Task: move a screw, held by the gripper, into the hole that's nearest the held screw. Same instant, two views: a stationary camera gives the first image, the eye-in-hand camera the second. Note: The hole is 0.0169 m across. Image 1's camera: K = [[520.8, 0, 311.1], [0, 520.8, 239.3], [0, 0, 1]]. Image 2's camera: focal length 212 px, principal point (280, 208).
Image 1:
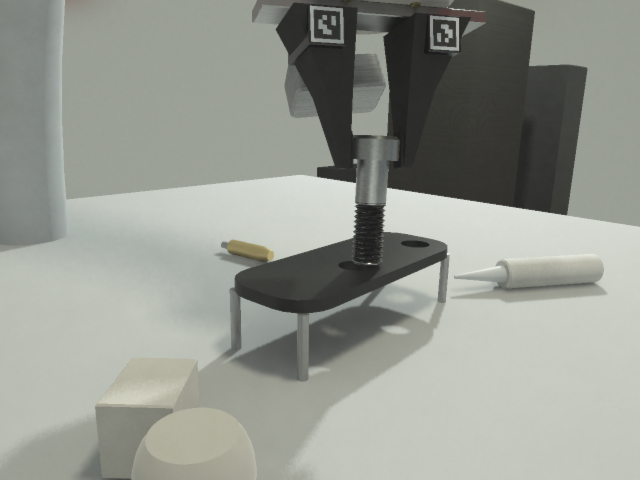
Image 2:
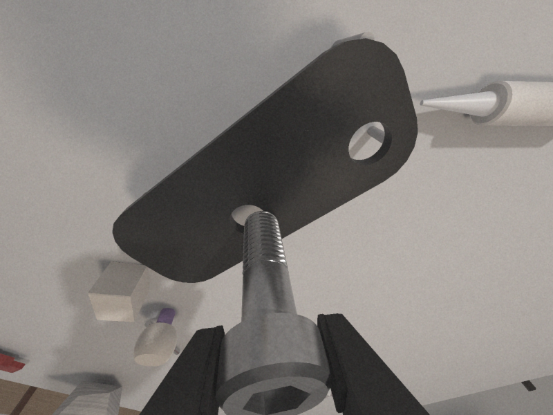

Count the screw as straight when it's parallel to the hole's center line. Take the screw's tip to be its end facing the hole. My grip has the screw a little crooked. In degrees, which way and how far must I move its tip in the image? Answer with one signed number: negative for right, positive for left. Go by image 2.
-2.2°
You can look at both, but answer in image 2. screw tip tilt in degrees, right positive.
-2.2
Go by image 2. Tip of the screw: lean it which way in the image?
Right
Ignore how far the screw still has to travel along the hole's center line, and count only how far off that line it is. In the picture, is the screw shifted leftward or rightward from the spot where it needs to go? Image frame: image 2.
It's shifted rightward.
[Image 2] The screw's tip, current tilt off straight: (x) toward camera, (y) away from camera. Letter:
y
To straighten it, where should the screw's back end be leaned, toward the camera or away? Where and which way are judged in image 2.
It should be leaned away from the camera.
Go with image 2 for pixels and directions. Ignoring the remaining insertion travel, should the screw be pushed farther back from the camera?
No.
